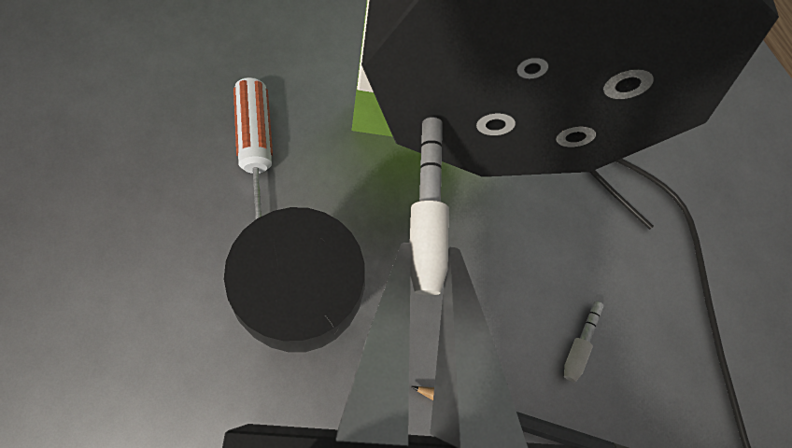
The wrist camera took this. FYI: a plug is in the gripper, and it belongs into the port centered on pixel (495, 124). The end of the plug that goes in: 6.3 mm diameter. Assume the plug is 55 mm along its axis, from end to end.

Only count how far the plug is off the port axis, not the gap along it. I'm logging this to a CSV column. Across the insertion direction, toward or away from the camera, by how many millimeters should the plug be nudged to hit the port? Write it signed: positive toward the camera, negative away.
-7

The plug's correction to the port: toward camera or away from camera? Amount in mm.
Away from camera, 7 mm.

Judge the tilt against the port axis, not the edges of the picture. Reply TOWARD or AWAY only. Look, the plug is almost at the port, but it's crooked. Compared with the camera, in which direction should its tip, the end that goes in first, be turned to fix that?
AWAY

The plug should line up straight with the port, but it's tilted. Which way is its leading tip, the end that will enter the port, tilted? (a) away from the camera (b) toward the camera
b

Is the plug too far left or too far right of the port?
left
